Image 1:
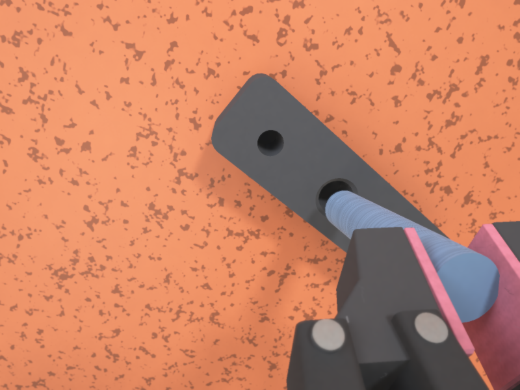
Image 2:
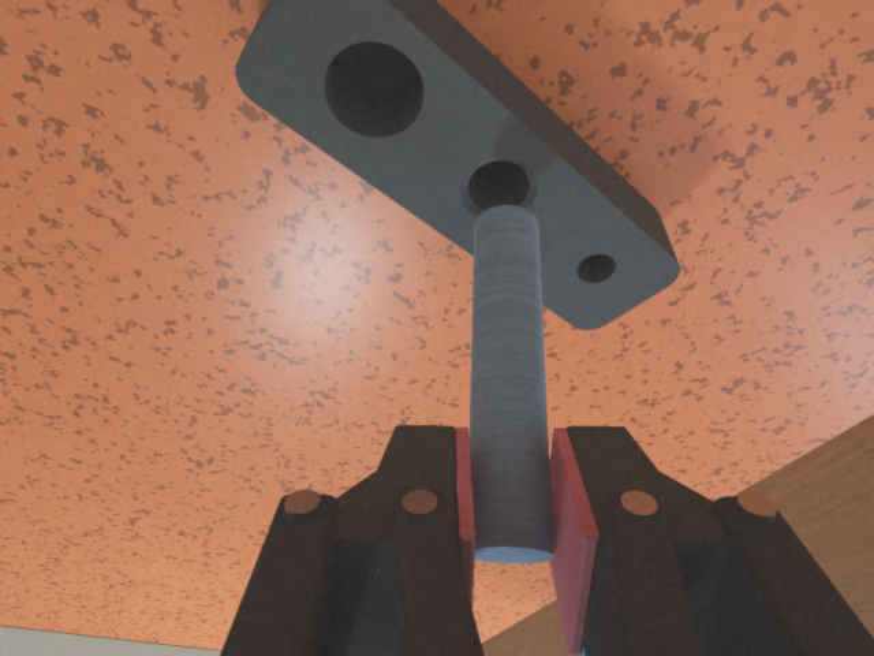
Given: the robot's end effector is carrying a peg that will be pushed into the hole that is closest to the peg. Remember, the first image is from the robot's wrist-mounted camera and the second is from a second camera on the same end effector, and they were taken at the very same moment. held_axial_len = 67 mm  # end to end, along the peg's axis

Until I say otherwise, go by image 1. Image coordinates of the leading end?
(343, 209)
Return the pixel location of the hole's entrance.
(337, 198)
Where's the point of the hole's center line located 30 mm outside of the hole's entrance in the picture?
(362, 234)
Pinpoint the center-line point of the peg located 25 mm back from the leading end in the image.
(371, 227)
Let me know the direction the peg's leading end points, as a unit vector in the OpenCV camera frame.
[-0.11, -0.18, 0.98]
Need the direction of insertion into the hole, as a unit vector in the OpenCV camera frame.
[-0.07, -0.37, 0.93]
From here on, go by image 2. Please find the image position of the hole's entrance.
(499, 191)
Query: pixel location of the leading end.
(506, 226)
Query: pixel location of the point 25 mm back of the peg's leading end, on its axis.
(507, 326)
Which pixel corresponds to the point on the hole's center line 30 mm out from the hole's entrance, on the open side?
(508, 283)
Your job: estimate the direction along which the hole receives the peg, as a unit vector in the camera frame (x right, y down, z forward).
[0.01, -0.74, 0.67]
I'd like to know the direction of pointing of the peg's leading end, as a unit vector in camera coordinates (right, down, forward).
[0.05, -0.86, 0.51]
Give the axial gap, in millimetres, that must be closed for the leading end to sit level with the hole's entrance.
12 mm
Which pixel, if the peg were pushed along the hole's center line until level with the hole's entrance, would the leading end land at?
(502, 194)
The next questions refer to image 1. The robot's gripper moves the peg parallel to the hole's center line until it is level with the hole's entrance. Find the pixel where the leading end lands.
(335, 197)
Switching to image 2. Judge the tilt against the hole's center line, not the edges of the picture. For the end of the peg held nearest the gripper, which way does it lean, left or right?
left
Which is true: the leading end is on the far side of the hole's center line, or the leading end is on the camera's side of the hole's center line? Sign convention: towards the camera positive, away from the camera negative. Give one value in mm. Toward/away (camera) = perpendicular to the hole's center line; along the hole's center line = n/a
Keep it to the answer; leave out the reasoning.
-1
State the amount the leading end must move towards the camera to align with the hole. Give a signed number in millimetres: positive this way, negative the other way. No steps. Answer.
1
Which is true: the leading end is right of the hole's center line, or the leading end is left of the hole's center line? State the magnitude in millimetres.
1 mm right
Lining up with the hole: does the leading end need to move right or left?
left
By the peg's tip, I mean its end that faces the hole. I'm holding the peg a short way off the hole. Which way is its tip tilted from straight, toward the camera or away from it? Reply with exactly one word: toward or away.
toward
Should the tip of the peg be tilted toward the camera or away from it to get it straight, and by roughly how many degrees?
Away from the camera, 11°
